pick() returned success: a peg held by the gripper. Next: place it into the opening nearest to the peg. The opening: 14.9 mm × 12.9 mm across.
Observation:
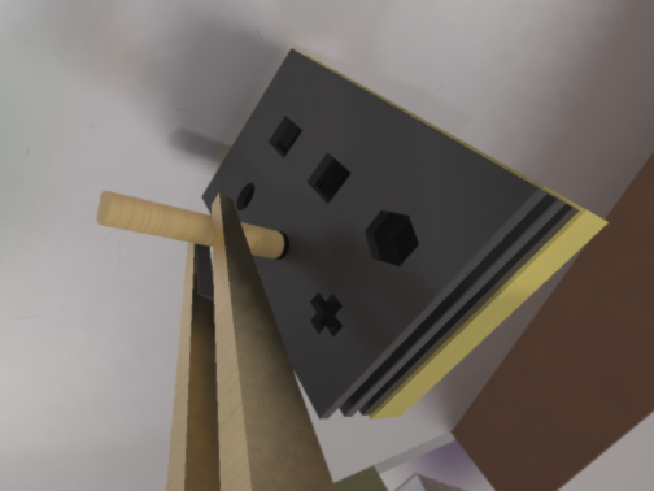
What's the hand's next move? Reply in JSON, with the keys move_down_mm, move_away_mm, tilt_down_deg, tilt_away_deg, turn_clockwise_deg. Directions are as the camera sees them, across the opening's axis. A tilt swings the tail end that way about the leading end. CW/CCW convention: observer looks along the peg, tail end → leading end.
{"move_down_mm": -0.1, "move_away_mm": 0.1, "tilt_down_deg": 0, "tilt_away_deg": 0, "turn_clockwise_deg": 0}
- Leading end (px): (273, 244)
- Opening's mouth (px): (278, 245)
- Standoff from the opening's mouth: 3.1 mm
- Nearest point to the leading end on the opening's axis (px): (273, 244)
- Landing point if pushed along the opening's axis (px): (278, 245)
